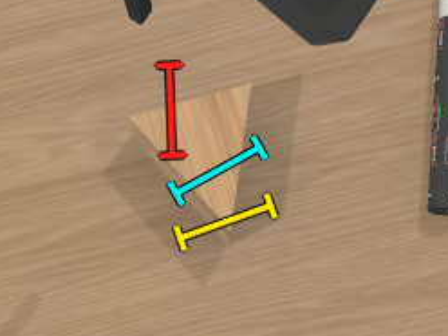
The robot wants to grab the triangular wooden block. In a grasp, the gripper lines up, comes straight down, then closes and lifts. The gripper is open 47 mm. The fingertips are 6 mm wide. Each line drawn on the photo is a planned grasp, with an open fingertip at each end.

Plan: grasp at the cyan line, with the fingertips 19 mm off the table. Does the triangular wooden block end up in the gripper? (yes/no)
yes
